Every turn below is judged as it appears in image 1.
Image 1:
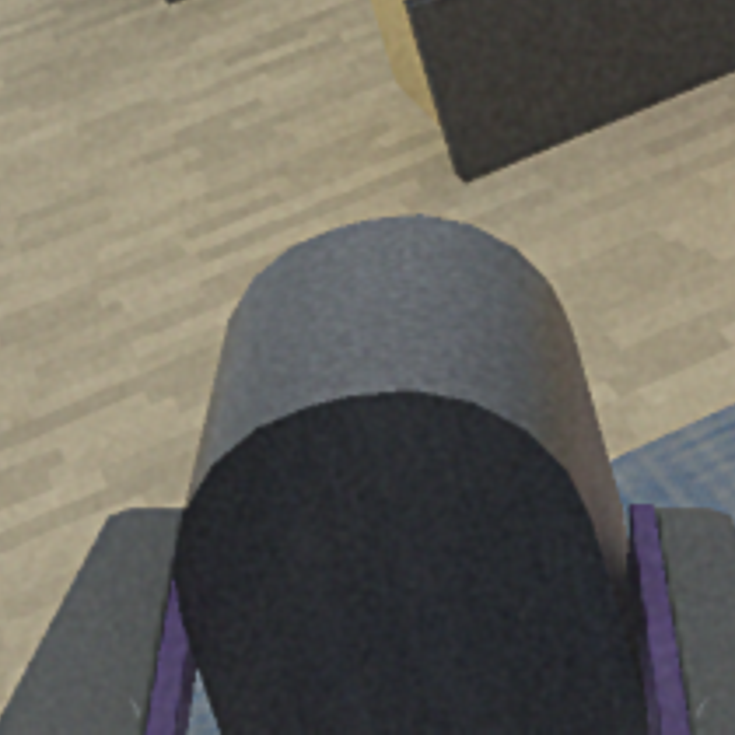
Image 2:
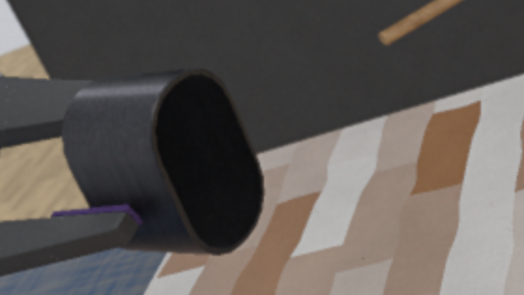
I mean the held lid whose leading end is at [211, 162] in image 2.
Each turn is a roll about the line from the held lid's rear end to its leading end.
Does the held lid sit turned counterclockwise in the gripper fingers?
Yes
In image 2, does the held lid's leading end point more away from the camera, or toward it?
Toward
